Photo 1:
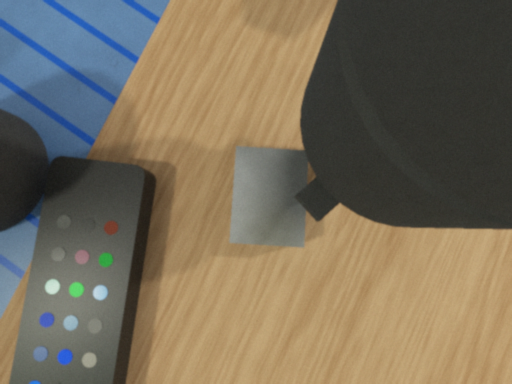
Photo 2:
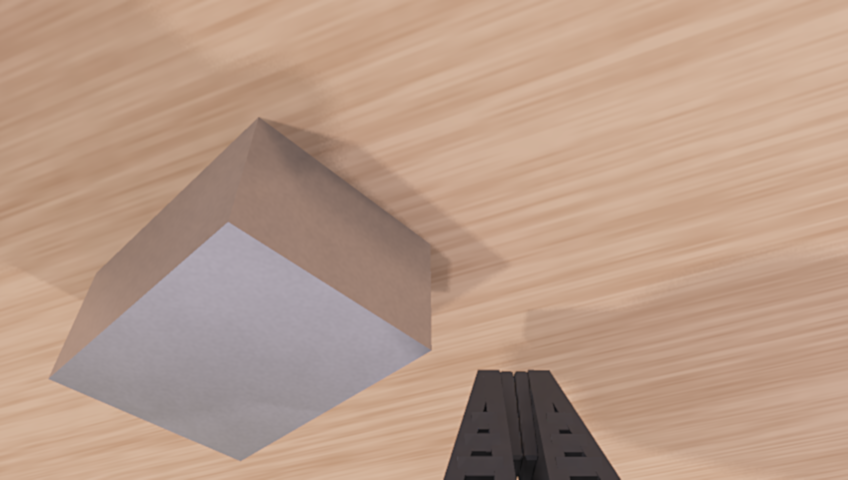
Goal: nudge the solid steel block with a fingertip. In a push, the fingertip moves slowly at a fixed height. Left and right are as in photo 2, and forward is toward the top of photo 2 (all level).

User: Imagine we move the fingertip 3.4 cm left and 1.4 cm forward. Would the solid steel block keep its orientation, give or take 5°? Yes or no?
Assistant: No
